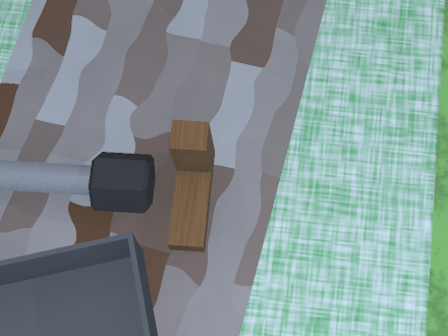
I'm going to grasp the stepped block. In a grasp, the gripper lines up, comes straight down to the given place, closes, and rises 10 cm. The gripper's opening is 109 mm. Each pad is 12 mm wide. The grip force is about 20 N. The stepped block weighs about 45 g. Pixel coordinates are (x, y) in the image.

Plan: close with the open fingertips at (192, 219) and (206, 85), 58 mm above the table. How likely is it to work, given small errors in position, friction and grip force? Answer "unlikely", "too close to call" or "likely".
likely
